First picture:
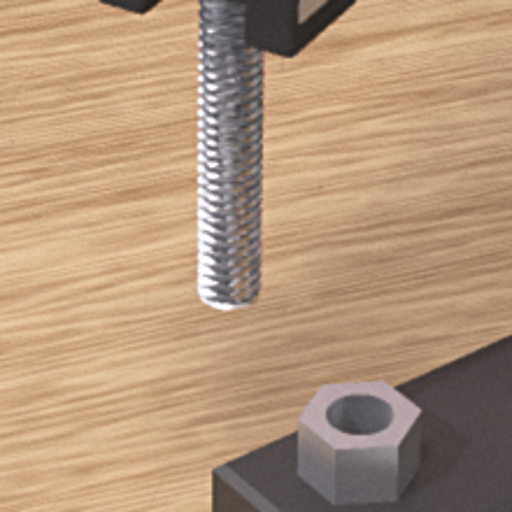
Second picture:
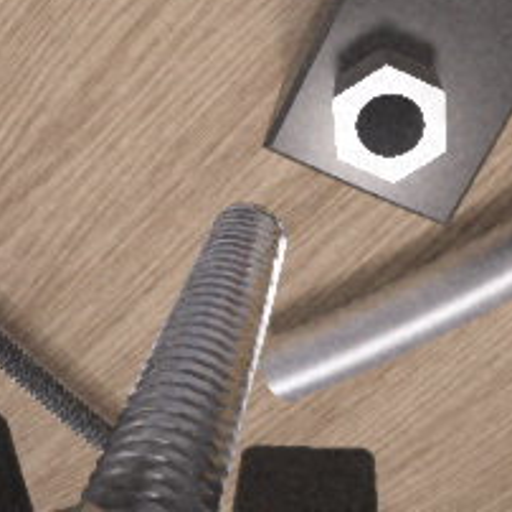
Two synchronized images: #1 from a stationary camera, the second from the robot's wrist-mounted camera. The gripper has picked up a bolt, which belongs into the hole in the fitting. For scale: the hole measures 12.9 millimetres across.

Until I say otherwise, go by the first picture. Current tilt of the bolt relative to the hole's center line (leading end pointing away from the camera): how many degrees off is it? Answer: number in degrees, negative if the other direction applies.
-3.1
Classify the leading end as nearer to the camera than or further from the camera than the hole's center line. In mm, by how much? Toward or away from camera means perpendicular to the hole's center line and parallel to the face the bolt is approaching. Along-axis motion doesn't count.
2.3 mm further
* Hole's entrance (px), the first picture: [360, 414]
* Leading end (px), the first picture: [229, 295]
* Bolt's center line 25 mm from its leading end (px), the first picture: [230, 177]
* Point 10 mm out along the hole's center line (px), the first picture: [361, 371]
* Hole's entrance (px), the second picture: [390, 125]
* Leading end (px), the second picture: [249, 234]
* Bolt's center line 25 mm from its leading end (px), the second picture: [218, 319]
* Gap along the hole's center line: 25.4 mm
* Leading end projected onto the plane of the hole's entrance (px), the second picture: [267, 169]
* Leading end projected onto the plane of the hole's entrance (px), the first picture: [229, 406]
